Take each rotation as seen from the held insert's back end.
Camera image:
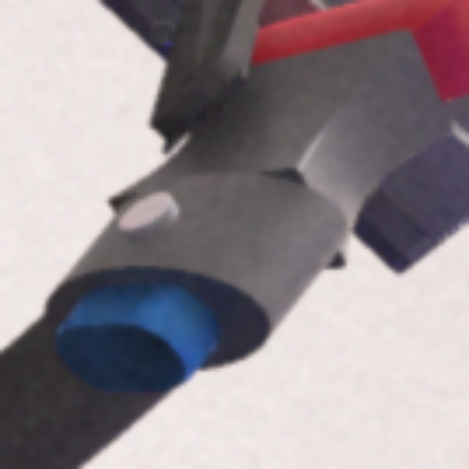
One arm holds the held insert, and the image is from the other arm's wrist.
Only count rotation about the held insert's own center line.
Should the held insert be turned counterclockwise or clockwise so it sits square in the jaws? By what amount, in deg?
Clockwise, 23°
